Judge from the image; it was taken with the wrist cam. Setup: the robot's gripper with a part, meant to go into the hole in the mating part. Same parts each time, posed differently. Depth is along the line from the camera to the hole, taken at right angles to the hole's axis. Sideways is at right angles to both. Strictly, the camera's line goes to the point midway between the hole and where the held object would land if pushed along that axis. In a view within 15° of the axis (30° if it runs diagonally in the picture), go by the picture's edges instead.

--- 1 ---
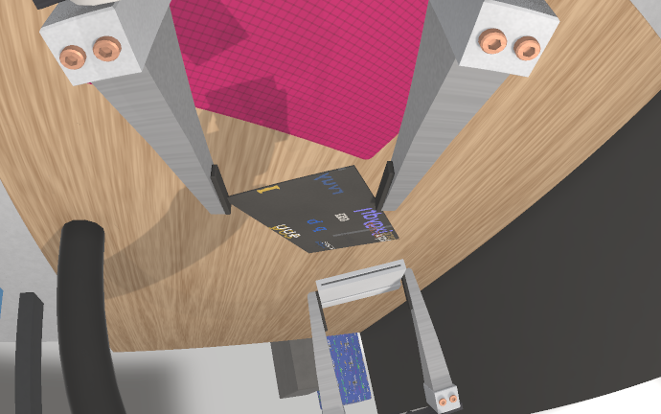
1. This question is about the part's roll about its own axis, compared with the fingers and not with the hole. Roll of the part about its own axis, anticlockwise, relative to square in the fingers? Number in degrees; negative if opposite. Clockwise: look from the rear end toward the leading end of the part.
+1
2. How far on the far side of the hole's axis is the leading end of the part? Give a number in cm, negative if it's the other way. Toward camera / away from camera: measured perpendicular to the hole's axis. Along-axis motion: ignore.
+0.54
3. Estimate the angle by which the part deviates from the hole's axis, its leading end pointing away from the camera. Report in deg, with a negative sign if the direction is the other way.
+6
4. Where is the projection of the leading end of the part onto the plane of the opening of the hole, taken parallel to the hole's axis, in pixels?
(351, 265)
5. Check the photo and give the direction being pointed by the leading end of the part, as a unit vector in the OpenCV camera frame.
[0.41, 0.23, 0.88]

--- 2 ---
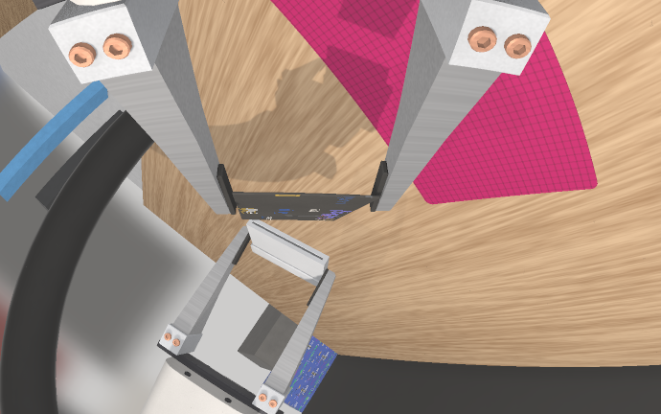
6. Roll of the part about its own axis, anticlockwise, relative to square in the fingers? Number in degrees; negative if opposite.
-1
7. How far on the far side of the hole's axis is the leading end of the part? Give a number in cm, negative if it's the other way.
-0.08
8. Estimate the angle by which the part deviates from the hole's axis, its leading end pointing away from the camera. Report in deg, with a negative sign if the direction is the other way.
+21
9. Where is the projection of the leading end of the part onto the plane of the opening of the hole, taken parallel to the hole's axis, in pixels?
(290, 240)
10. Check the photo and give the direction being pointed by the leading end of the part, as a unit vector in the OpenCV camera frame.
[-0.12, -0.01, 0.99]

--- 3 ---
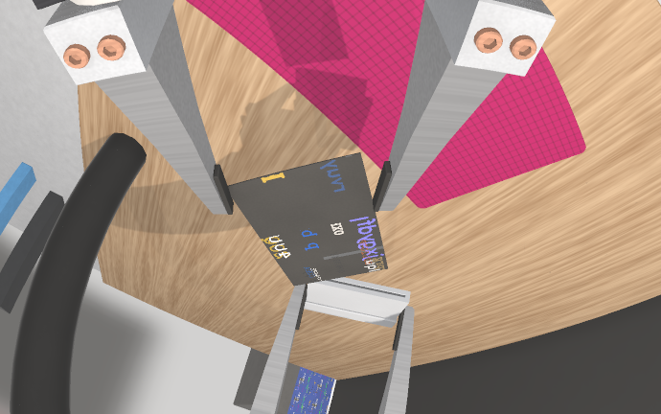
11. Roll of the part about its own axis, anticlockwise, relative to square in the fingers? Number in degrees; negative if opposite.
+1
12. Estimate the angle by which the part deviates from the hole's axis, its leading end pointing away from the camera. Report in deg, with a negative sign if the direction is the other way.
0
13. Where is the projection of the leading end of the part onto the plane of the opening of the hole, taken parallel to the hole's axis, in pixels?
(338, 282)
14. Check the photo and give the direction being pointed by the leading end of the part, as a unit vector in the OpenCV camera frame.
[0.30, 0.50, 0.82]

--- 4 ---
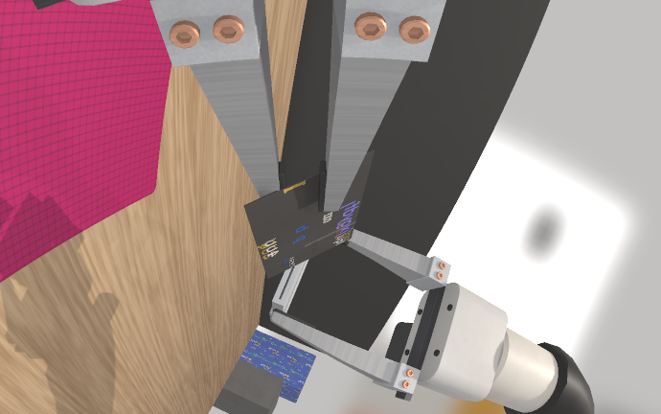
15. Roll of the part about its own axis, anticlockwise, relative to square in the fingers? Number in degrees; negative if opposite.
+26
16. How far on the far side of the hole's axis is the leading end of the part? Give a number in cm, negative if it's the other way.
-0.09
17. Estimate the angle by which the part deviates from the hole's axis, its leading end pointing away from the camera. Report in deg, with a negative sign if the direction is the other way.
-2
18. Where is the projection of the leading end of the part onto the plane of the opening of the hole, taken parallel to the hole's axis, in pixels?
(308, 261)
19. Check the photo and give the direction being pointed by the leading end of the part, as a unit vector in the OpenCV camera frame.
[0.01, 0.34, 0.94]

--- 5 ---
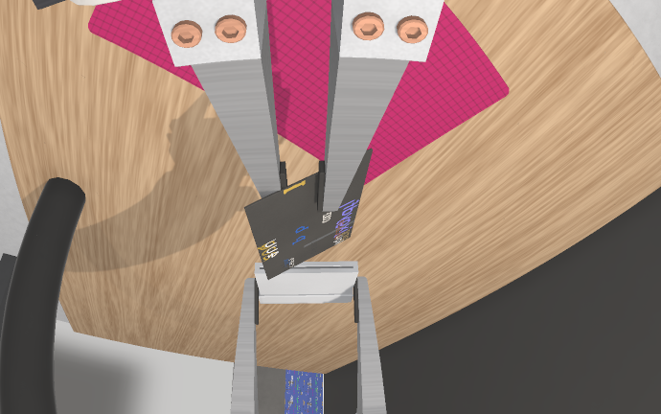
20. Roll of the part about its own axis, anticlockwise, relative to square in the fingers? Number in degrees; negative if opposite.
+28
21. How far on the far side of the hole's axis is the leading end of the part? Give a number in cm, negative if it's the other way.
+0.43
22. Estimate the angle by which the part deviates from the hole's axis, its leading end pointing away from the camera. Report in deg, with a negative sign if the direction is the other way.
+5
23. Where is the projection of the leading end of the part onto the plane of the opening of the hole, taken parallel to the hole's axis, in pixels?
(309, 260)
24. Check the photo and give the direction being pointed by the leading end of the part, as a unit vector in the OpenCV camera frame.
[0.01, 0.34, 0.94]

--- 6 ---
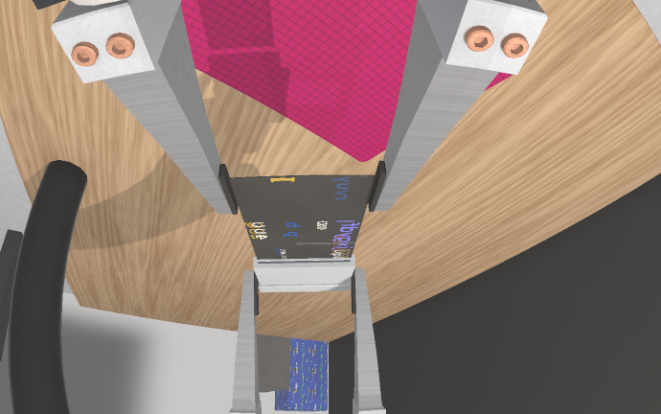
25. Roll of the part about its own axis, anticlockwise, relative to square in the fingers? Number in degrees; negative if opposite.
0
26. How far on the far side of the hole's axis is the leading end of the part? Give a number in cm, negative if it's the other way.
0.00
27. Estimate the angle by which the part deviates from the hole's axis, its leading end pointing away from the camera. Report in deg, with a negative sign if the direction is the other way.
0
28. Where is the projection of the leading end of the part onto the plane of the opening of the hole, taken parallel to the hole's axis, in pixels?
(304, 261)
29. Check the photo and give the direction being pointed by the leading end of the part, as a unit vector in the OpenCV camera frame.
[0.01, 0.34, 0.94]

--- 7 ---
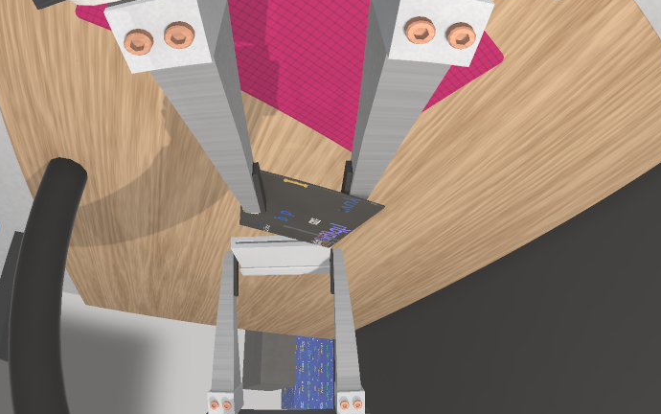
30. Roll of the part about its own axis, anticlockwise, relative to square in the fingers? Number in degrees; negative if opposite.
-14
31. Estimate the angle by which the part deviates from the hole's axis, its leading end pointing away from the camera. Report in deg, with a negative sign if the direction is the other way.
+14
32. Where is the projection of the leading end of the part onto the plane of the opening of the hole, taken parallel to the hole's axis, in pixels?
(285, 240)
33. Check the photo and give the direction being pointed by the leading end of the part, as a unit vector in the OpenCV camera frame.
[-0.18, 0.14, 0.97]

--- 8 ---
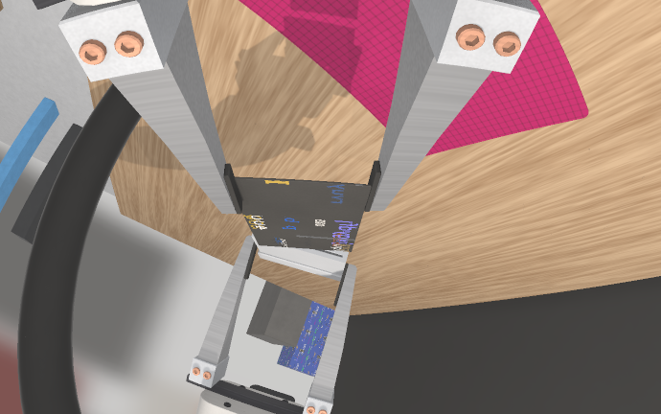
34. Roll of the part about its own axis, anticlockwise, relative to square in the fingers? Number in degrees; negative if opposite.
-6
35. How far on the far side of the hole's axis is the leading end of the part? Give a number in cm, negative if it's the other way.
-0.59
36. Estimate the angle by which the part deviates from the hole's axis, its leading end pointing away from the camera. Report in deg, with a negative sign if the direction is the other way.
0
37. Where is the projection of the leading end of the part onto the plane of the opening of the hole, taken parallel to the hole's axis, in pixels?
(305, 252)
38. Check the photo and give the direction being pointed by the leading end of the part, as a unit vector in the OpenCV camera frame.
[0.04, 0.25, 0.97]
